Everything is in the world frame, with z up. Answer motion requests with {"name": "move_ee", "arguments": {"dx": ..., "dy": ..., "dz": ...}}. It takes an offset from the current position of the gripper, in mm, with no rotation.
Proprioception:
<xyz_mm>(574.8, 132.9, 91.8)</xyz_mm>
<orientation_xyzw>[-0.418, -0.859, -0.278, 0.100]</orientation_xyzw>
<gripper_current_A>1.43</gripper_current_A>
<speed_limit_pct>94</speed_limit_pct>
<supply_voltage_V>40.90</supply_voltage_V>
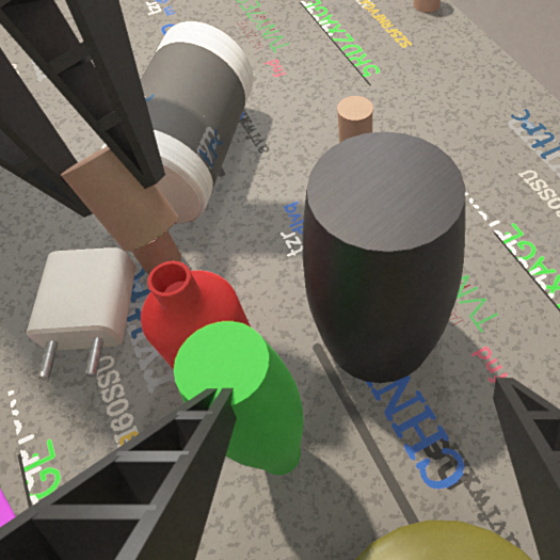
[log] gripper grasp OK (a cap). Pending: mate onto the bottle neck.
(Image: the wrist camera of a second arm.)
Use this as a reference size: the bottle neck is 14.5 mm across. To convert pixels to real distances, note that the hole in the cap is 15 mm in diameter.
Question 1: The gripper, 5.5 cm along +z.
{"name": "move_ee", "arguments": {"dx": 0.0, "dy": 0.0, "dz": 55.0}}
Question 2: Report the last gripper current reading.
1.43 A
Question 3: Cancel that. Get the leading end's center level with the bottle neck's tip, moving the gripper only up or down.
{"name": "move_ee", "arguments": {"dx": 0.0, "dy": 0.0, "dz": -24.1}}
